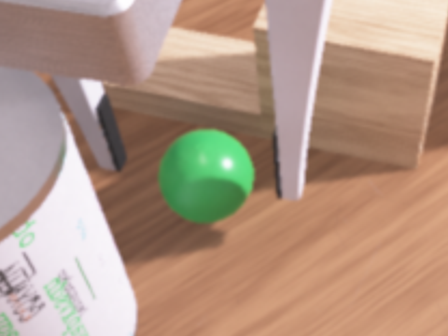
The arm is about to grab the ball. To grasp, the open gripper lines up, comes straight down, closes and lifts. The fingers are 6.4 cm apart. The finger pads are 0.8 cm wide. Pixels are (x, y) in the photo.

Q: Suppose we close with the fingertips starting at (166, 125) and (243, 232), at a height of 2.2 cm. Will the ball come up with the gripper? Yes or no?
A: Yes
